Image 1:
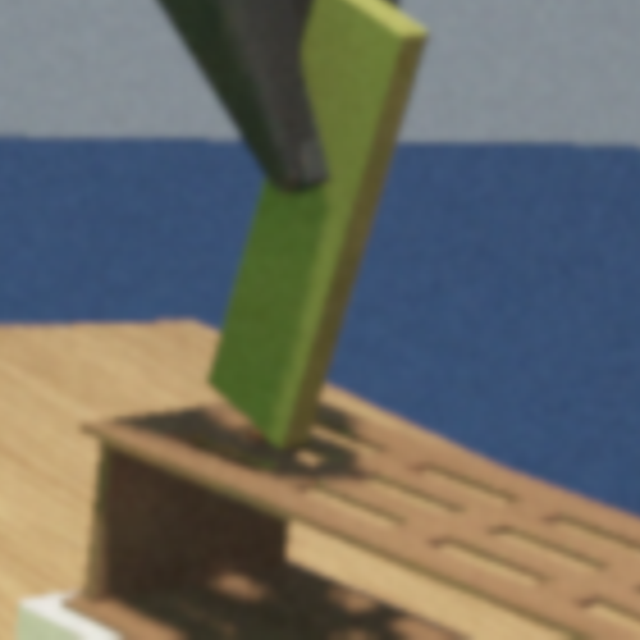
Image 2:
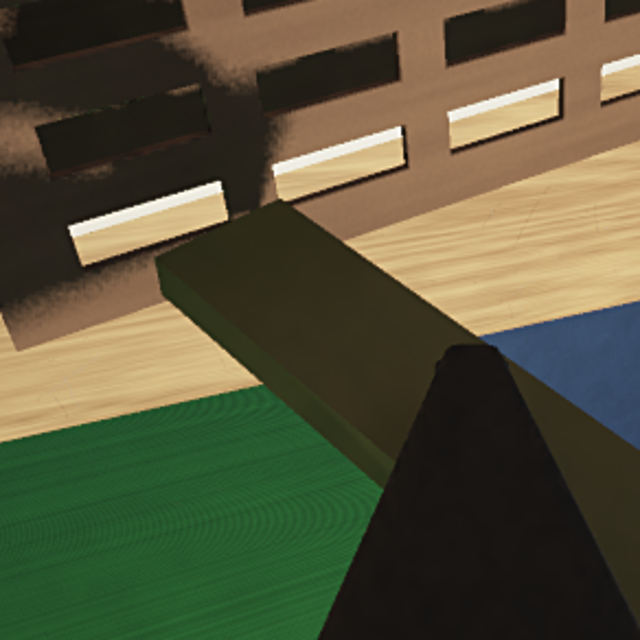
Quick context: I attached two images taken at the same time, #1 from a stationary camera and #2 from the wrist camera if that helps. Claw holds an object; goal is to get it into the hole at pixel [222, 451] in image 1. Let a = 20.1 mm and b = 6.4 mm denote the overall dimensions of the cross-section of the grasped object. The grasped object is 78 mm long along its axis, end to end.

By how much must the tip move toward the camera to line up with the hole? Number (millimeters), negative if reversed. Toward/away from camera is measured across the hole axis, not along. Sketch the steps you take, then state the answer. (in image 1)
Image 1: tip at (255, 413), hole at (222, 451)
Image 2: tip at (221, 244), hole at (154, 226)
Let g be the gap along the axis, d the offset away from image 1's camera, and s the offset to the right in image 1
s ≈ 4.9 mm
In image 1 it looks 7.0 mm out along the axis: 0.96 g + 0.26 d = 7.0
In image 2 it looks 6.2 mm out along the axis: 0.54 g - 0.72 d - 0.43 s = 6.2
Solving: g = 8.7 mm, d = -5.0 mm
Answer: -5.0

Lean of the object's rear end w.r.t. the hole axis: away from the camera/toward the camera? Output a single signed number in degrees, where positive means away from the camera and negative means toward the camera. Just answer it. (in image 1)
-14

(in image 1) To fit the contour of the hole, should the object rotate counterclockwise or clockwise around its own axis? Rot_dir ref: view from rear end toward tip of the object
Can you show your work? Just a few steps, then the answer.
Across its tip, its midline runs from (218, 381) to (294, 447)
Matched to the hole, that would run from (216, 382) to (296, 446)
So it's rolled about 3° clockwise
Answer: counterclockwise

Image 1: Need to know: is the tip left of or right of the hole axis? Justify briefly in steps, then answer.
Tip at (255, 413), hole at (222, 451)
Gap along the axis ≈ 8.6 mm
Pushed straight in, it lands at (250, 463)
Its miss has a component of 28.3 px right
Scale that way ≈ 5.82 px/mm
Offset = 28.3 / 5.82 = 4.9 mm
Answer: right

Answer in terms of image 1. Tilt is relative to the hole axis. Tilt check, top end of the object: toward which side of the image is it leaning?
Right

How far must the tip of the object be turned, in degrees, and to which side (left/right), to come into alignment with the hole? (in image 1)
9 degrees, right

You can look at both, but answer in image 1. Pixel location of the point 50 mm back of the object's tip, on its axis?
(331, 155)

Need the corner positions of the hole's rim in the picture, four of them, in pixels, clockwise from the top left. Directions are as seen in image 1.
(164, 436), (193, 431), (283, 467), (253, 472)

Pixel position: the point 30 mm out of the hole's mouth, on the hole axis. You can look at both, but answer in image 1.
(241, 279)

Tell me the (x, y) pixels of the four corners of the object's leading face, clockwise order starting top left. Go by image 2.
(153, 256), (279, 197), (282, 233), (160, 294)

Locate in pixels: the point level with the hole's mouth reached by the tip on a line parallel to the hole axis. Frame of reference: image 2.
(203, 214)

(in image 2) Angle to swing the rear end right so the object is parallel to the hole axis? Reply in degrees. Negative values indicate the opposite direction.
-15
